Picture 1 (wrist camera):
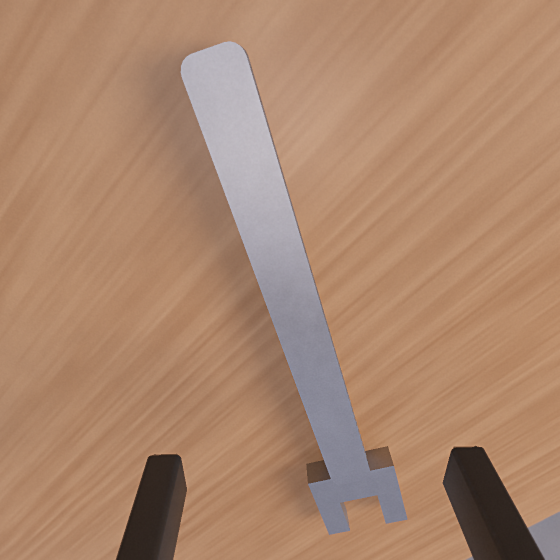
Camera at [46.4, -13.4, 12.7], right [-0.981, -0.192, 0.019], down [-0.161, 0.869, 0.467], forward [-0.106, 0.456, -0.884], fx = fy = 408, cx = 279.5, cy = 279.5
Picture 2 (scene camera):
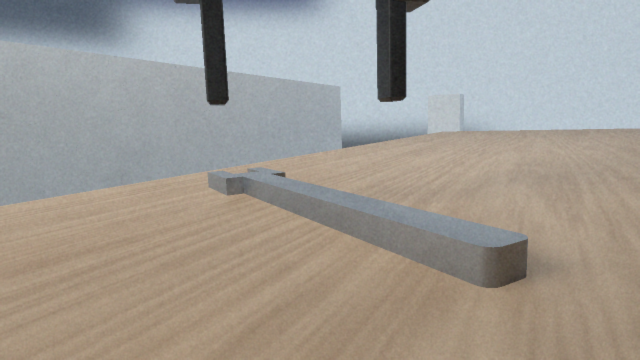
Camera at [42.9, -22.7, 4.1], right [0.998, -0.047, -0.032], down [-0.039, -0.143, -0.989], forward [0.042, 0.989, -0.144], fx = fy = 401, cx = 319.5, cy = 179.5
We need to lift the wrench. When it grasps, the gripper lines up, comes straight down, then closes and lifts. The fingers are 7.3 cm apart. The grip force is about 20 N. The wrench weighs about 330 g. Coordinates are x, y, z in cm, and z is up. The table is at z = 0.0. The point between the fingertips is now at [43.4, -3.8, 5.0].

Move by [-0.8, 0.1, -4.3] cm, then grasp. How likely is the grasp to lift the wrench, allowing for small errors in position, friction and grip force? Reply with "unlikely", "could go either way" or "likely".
could go either way

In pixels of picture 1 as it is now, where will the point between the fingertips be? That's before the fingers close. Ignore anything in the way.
[325, 370]

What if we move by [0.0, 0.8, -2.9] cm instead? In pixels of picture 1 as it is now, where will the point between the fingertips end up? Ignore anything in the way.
[302, 407]
